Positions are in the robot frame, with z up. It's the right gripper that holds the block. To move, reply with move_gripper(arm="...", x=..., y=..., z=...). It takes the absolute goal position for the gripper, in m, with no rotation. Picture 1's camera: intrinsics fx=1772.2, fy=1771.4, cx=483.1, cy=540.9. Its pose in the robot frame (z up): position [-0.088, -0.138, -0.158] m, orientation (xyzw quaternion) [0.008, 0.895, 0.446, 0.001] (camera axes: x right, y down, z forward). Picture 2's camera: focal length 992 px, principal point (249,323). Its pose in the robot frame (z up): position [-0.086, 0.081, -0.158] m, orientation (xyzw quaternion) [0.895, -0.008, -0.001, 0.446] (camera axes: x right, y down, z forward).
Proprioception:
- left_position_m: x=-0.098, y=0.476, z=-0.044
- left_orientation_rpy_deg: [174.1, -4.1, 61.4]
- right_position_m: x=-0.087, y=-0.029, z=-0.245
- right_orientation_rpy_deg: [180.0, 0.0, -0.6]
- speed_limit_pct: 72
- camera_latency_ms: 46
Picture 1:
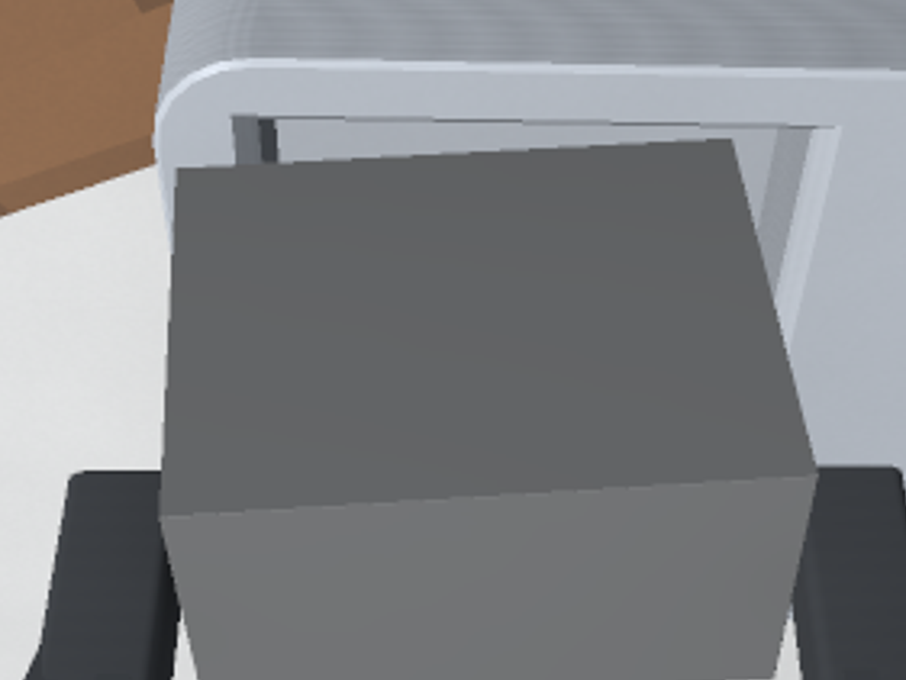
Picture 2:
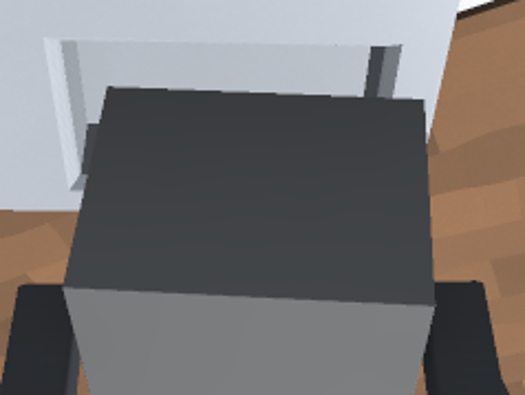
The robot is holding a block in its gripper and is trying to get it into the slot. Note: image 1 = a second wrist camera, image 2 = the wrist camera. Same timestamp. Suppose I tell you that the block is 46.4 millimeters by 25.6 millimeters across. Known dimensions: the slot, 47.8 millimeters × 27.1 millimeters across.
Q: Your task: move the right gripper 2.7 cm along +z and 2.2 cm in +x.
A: move_gripper(arm="right", x=-0.065, y=-0.029, z=-0.218)

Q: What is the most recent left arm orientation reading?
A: [174.1, -4.1, 61.4]
